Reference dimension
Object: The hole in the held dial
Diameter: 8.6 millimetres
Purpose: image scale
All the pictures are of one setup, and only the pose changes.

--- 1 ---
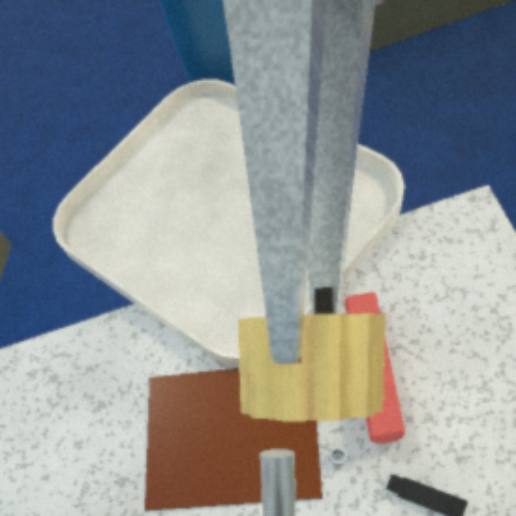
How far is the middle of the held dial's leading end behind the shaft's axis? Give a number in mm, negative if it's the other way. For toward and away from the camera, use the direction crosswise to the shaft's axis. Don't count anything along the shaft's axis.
-1
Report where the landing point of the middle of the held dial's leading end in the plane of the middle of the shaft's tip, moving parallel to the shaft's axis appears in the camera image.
(311, 453)

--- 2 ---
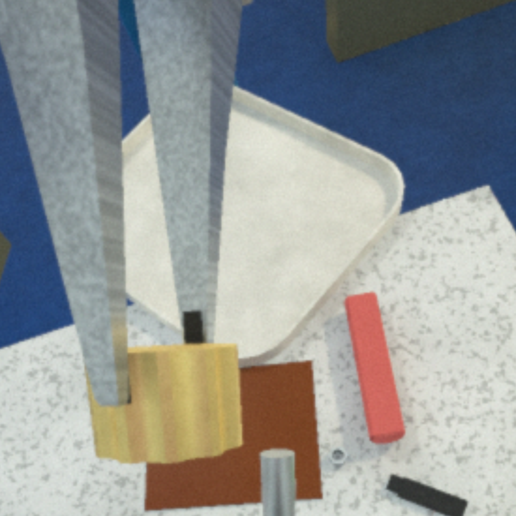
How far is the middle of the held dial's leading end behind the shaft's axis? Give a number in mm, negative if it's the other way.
-7
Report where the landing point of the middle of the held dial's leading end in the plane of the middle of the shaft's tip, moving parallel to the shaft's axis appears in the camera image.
(172, 467)

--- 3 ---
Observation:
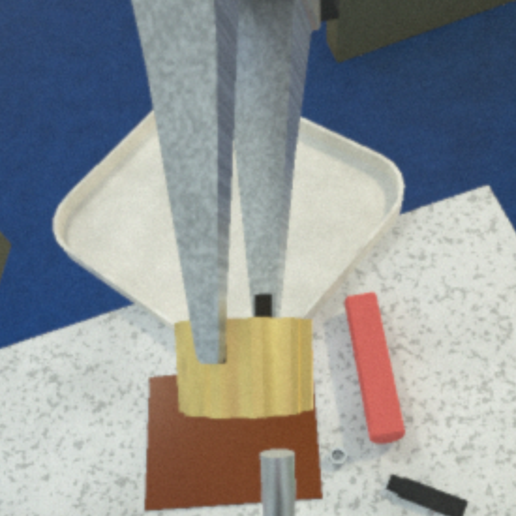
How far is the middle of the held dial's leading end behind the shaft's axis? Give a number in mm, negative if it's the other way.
+5
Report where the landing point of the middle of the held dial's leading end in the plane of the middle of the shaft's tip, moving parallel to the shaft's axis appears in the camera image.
(248, 449)

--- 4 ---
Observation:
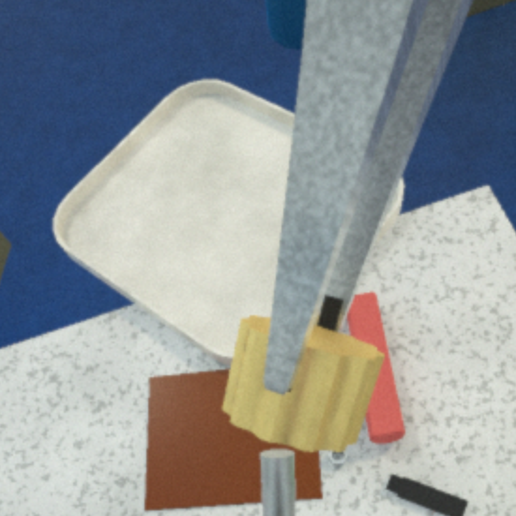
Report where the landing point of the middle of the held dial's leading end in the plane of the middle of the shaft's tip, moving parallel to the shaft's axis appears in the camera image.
(290, 452)

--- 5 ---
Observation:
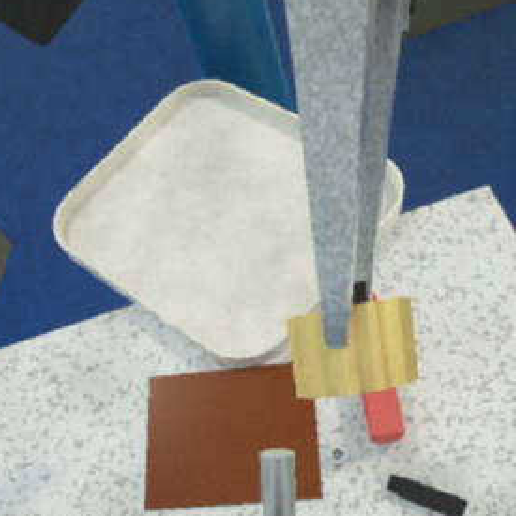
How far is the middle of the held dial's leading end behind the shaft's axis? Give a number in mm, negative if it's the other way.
+22
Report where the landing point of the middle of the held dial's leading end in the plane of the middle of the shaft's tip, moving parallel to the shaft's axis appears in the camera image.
(356, 432)

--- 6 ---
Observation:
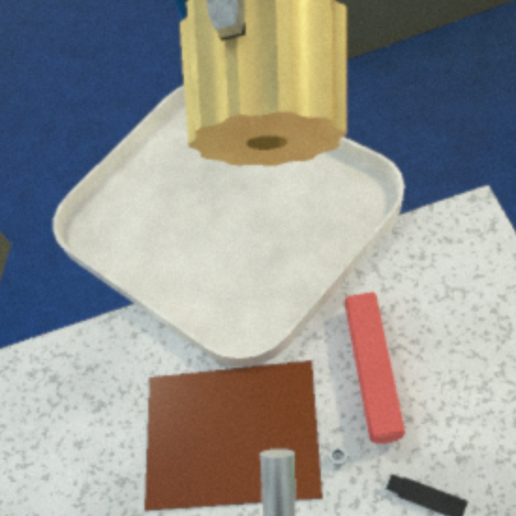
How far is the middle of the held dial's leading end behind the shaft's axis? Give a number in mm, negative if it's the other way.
0
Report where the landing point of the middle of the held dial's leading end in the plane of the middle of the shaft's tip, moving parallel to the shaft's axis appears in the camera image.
(277, 453)

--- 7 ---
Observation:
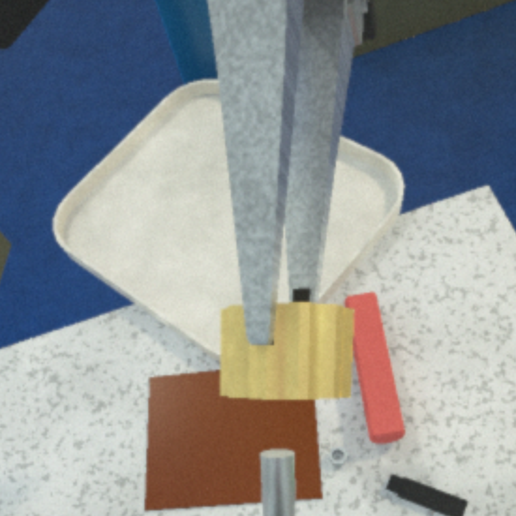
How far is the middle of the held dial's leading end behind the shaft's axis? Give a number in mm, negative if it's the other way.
+9
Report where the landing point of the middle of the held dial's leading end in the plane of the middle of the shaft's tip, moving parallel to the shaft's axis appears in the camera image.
(286, 444)

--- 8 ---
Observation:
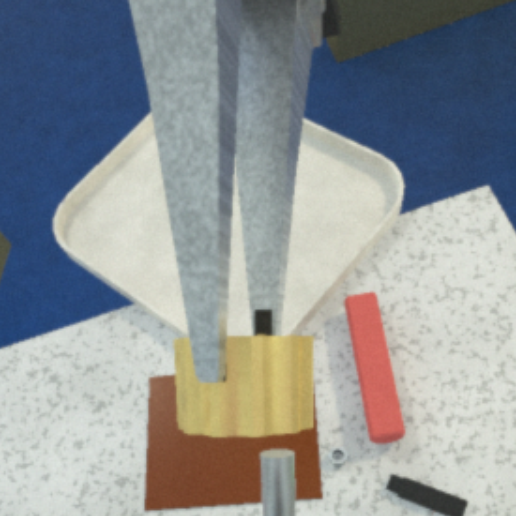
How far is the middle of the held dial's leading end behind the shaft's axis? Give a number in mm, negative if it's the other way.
+2
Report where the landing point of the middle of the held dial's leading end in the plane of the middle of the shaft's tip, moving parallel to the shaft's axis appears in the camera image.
(247, 452)
